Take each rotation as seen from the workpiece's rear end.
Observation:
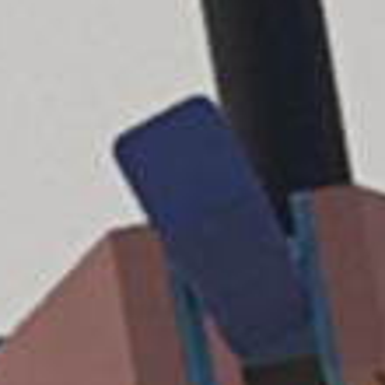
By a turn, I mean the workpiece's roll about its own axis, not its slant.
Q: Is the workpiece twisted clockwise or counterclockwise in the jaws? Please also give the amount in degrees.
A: 18° clockwise
